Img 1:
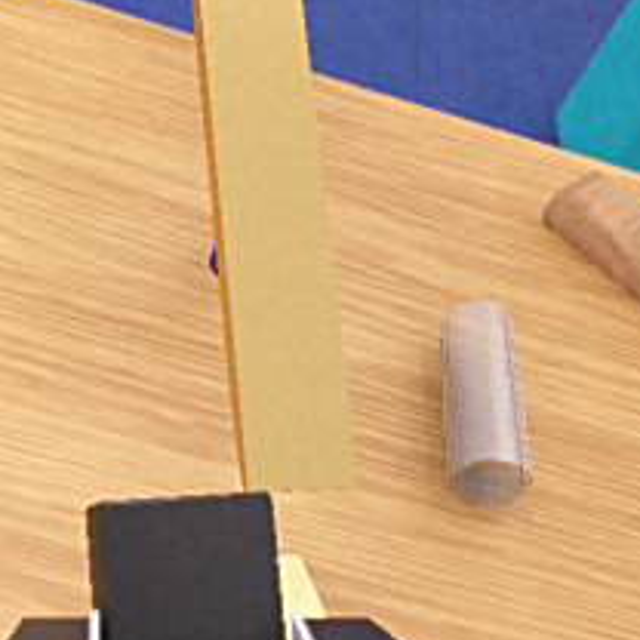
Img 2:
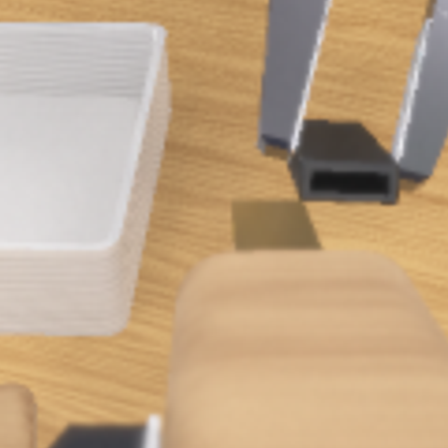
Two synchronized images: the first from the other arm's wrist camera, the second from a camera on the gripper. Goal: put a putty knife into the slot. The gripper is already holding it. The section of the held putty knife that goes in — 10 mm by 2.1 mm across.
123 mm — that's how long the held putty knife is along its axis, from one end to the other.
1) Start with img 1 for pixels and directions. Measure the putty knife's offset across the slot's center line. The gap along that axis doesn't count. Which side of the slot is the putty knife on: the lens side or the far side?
the far side

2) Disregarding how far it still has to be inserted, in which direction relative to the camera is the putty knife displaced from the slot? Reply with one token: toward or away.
away

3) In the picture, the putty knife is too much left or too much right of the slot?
Too much right

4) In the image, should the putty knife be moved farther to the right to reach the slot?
No

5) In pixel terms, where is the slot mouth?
(177, 498)

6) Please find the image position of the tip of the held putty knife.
(299, 490)

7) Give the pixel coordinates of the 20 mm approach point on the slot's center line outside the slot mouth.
(156, 253)

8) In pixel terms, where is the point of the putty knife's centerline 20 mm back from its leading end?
(275, 260)

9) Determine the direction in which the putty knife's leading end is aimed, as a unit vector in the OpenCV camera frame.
[0.07, 0.97, -0.21]

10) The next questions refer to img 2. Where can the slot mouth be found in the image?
(350, 182)

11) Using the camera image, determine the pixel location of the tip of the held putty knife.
(265, 203)

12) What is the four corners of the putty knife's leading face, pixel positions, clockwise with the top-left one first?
(231, 200), (300, 199), (300, 206), (231, 207)

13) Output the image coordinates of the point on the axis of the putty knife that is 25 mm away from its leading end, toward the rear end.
(274, 239)

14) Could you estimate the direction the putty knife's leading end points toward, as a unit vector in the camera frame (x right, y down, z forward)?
[-0.01, -0.08, 1.00]

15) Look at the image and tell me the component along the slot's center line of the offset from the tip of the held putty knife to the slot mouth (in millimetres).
0.2

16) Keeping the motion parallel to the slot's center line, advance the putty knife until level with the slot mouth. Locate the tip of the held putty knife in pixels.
(265, 203)

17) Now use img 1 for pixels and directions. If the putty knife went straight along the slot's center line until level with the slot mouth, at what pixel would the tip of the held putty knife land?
(300, 492)

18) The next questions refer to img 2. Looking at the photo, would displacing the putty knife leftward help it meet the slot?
No

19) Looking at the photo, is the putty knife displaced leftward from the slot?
Yes
